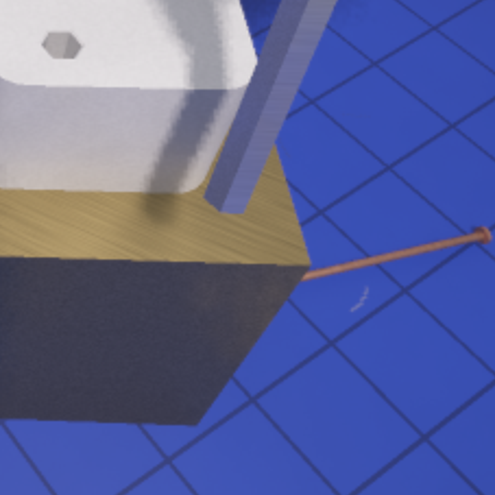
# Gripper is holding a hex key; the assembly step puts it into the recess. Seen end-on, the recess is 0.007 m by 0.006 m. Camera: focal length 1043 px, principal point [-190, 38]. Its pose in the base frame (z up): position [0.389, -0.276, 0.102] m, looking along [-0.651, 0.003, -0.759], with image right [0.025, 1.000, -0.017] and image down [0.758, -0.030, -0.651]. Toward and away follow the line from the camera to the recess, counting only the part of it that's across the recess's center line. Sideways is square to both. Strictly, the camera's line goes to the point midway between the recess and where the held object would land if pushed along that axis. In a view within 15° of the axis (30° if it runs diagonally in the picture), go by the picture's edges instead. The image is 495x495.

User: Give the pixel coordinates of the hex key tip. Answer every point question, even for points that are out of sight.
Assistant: [225, 200]

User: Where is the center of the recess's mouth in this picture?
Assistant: [62, 43]

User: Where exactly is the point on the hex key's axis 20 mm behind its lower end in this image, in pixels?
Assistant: [266, 100]

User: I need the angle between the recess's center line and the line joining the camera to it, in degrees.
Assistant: 42

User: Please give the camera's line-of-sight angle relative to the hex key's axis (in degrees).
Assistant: 47

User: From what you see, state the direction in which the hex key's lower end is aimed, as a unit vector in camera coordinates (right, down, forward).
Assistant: [-0.03, 0.77, 0.63]

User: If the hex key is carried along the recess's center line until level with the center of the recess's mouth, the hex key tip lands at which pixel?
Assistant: [218, 213]

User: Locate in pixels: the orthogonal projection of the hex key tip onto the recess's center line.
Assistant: [65, 29]

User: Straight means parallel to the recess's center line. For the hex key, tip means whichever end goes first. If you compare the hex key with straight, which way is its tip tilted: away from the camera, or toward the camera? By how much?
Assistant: Toward the camera, 10 degrees

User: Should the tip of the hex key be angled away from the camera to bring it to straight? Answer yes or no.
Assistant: yes

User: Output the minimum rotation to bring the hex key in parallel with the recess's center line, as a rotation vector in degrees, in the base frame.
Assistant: [3, 10, 0]

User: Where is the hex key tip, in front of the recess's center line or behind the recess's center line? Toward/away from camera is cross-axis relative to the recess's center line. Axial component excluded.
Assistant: in front

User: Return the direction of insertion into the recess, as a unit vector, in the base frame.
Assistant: [0.00, 0.00, -1.00]

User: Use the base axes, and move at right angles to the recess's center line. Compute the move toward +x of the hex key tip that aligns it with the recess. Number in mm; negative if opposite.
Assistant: -34.1

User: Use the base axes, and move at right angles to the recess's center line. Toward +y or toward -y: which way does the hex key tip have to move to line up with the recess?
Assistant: -y

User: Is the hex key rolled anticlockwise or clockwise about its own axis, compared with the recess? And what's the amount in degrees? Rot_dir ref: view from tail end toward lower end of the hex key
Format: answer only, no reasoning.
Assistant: 1 degree anticlockwise
